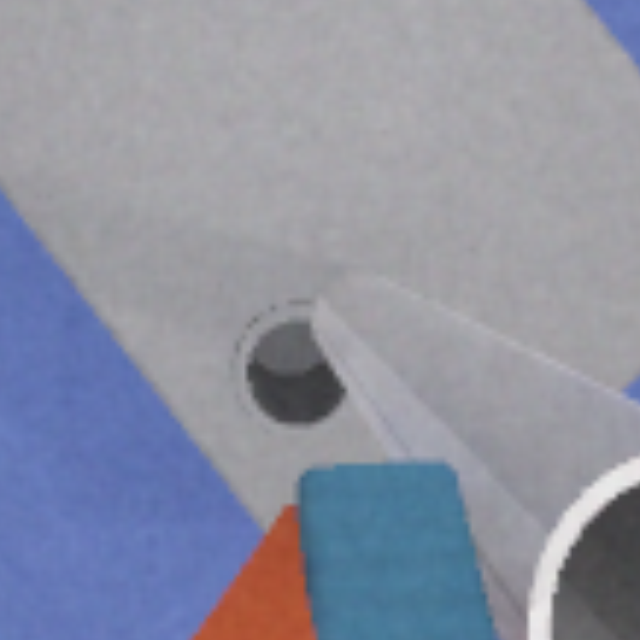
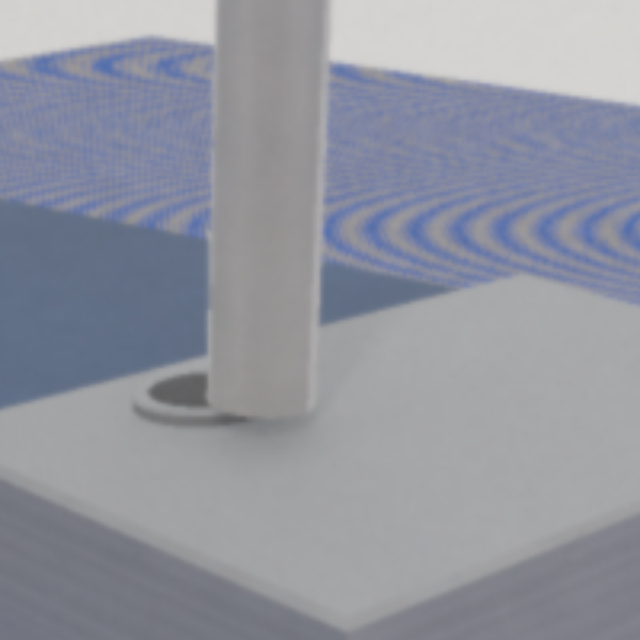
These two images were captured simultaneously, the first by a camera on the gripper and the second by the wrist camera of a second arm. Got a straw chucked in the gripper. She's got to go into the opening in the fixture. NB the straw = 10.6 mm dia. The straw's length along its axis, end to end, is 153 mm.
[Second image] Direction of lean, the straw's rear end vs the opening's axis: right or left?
right
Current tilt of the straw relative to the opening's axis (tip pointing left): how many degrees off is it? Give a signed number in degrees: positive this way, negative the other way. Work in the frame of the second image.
+6
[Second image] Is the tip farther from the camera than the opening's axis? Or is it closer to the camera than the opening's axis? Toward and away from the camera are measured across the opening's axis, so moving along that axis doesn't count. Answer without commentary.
closer
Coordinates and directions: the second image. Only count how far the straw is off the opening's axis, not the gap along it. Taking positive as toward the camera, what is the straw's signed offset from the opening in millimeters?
+7 mm
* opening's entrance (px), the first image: [299, 372]
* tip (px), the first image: [359, 320]
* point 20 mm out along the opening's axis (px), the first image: [307, 411]
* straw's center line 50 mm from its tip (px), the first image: [399, 357]
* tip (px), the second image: [261, 401]
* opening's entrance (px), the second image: [205, 389]
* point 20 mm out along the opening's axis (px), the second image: [188, 198]
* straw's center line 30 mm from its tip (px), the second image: [270, 103]
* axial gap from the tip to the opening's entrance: 1 mm
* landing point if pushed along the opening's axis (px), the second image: [261, 408]
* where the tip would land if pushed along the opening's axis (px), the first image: [359, 319]
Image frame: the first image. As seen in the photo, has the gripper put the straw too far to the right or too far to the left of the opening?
It has put it too far to the right.
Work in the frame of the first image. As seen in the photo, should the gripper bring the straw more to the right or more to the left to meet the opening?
It should bring it more to the left.
